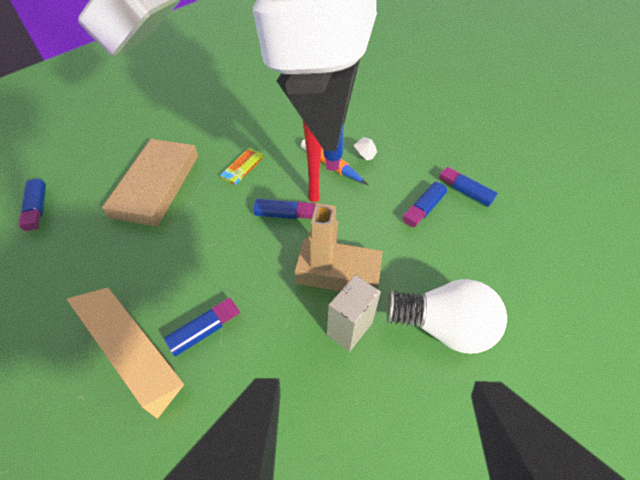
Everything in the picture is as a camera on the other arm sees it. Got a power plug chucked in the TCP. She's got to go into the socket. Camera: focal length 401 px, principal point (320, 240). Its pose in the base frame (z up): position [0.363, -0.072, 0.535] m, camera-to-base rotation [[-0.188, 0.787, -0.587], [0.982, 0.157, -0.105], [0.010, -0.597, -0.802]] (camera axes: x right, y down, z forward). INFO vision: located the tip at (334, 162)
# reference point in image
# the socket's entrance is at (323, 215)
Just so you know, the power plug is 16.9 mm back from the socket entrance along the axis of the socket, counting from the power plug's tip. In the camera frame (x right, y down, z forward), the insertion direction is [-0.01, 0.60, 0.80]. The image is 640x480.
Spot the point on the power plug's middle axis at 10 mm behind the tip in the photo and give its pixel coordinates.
(333, 155)

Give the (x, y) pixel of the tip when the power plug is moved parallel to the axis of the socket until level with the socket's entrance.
(333, 178)

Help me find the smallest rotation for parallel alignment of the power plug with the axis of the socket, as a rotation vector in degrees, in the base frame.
[-1, -20, 0]

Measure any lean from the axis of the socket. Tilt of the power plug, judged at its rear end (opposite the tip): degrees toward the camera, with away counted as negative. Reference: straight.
20°

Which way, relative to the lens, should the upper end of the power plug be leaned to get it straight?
Away from the lens

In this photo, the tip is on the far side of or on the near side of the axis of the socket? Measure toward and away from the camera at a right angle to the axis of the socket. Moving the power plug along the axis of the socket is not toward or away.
Far side

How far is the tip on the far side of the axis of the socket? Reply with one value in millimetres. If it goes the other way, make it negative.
38.0

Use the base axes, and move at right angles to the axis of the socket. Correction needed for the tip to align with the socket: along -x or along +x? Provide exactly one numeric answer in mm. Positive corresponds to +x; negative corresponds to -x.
38.5

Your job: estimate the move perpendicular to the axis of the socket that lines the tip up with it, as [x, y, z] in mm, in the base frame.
[38.5, -0.5, 0.0]

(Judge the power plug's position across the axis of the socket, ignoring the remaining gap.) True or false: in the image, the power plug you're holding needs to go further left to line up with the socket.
True

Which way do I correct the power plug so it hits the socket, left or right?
left

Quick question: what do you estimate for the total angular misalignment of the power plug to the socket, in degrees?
20 degrees
